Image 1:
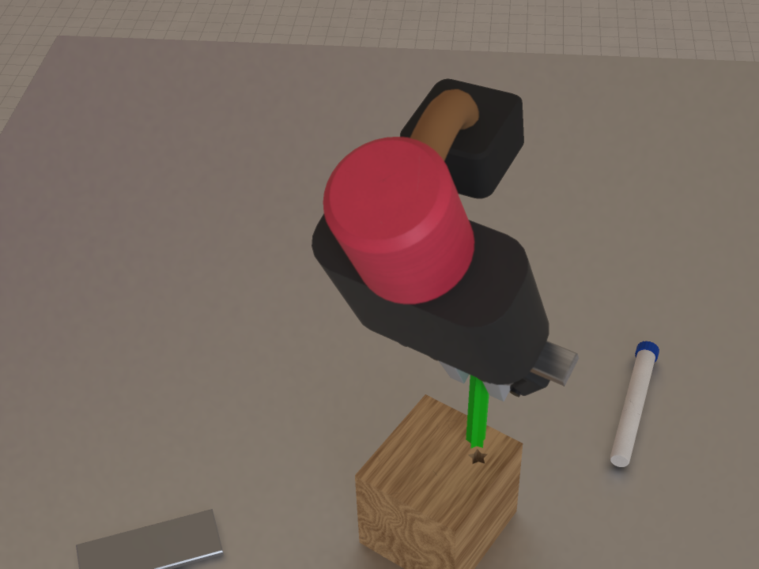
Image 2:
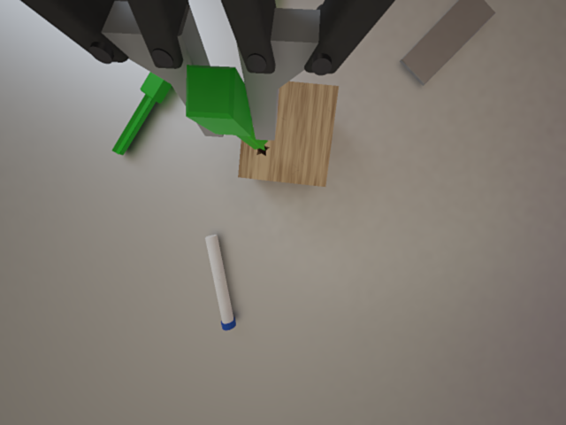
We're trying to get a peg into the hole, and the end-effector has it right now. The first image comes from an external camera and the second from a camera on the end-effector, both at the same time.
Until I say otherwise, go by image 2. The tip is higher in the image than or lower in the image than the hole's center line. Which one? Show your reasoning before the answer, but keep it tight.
Tip at (260, 143), hole at (261, 149)
Gap along the axis ≈ 12.2 mm
Pushed straight in, it lands at (263, 146)
Its miss has a component of 2.5 px up in the image
Scale that way ≈ 1.68 px/mm
Offset = 2.5 / 1.68 = 1.5 mm
=> Higher
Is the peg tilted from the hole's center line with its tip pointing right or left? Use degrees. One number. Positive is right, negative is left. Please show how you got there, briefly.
Tip at (260, 143)
50 mm back along its center line: (237, 120)
If it were straight, that would be at (240, 120)
The difference has a component of 2.7 px left
At about 2.79 px/mm, that's 2.7 / 2.79 = 1.0 mm
Its tail end leans asin(1.0 / 50) = 1° that way, so its tip points right
=> 1
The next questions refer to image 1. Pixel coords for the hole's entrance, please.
(477, 457)
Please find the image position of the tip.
(475, 442)
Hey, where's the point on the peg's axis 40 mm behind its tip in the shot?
(480, 385)
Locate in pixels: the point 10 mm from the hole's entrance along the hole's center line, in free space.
(478, 443)
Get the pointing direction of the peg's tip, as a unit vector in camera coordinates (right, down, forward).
[0.01, 0.72, 0.70]
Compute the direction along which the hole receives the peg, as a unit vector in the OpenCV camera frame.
[0.03, 0.72, 0.69]
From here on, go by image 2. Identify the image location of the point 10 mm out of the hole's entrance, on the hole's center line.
(259, 146)
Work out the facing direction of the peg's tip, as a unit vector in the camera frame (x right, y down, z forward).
[0.07, -0.12, 0.99]
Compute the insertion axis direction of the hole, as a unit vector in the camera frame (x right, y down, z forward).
[0.05, -0.12, 0.99]
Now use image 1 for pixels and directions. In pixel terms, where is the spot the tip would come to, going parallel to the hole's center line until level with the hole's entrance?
(475, 458)
